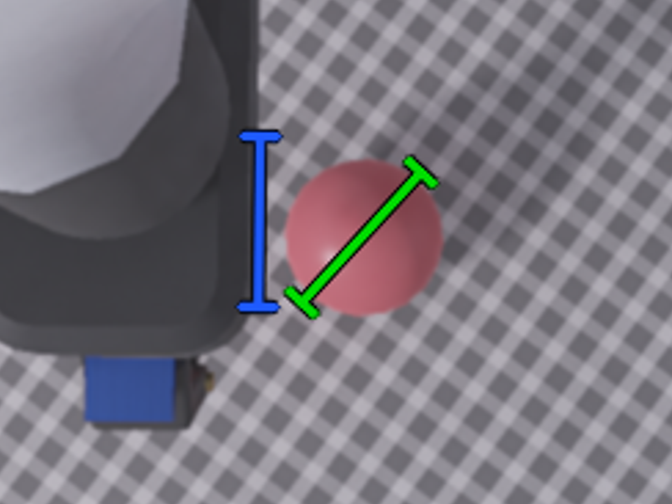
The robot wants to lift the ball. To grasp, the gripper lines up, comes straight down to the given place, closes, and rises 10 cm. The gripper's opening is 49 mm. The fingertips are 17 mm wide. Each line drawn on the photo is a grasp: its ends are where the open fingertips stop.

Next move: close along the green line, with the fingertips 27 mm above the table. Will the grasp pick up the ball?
Yes
